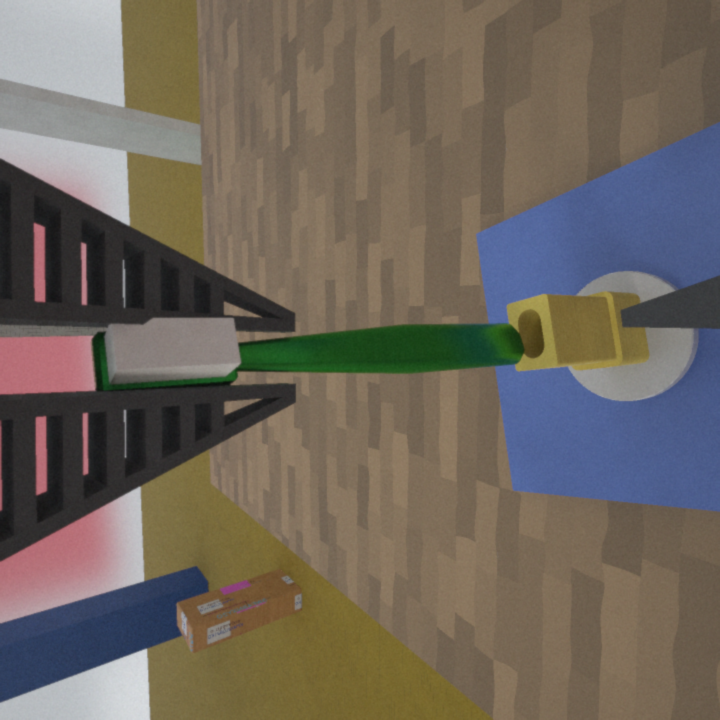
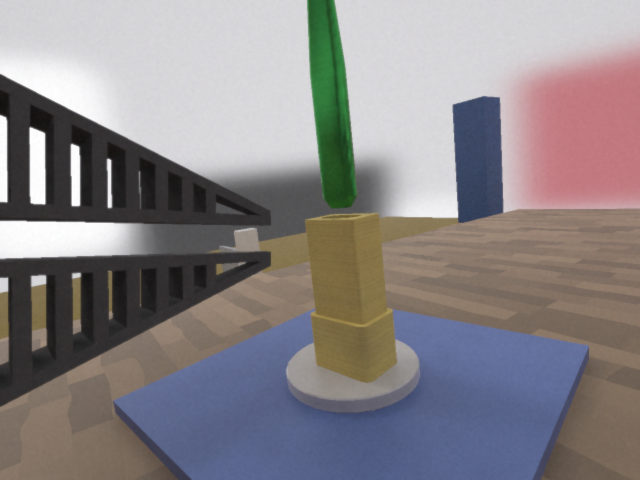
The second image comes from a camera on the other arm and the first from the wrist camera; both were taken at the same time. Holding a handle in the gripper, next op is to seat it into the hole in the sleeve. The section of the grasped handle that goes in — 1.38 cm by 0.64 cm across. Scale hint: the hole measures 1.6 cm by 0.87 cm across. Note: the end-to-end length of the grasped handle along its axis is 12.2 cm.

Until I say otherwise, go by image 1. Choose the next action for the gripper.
Roll the handle 10° clockwise, as seen from its tail end. Shift the handle 3.0 mm up in the image and 3.0 mm towards the camera. Then slide it straight in.

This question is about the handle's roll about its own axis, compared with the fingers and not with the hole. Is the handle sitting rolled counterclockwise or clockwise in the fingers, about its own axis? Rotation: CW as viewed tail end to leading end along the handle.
Counterclockwise

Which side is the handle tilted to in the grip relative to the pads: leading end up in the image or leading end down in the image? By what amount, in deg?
Up, 2°
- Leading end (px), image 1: (517, 343)
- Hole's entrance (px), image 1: (530, 333)
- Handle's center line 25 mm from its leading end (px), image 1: (464, 346)
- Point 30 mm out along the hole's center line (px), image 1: (467, 335)
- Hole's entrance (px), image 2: (341, 216)
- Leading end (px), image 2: (341, 207)
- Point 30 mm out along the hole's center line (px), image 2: (332, 130)
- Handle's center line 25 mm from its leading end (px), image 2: (334, 138)
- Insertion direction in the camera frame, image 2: [0.11, 0.98, 0.15]
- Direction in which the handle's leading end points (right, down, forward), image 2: [0.11, 0.98, 0.15]
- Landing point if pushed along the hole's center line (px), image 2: (341, 215)
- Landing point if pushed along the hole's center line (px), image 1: (523, 343)
